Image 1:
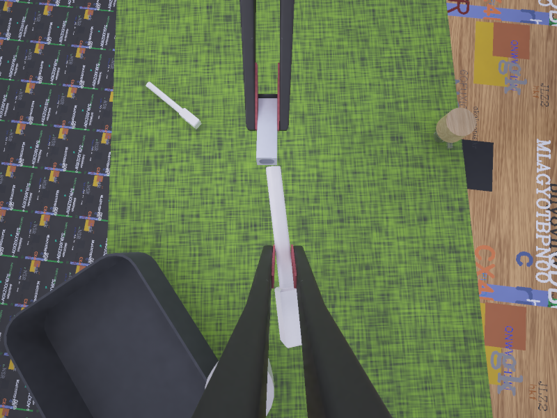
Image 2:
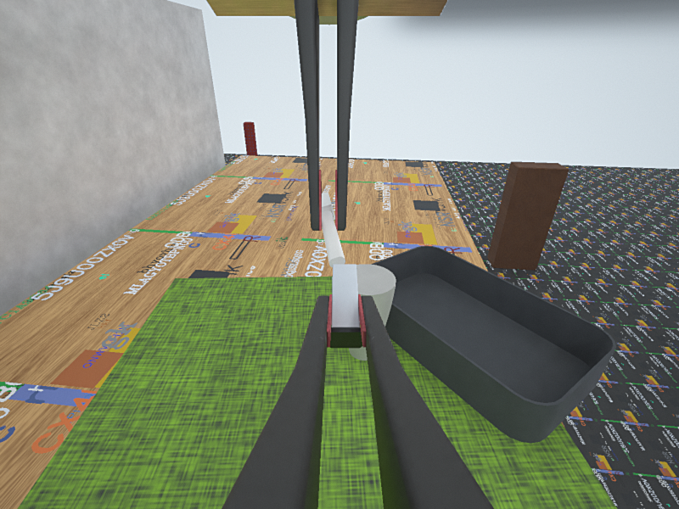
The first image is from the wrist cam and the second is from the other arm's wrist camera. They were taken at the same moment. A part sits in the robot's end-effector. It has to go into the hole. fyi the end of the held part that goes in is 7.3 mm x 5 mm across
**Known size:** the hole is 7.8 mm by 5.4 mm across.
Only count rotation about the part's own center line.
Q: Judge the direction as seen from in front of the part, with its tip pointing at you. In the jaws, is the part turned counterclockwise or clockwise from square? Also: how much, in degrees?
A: Counterclockwise, 15 degrees
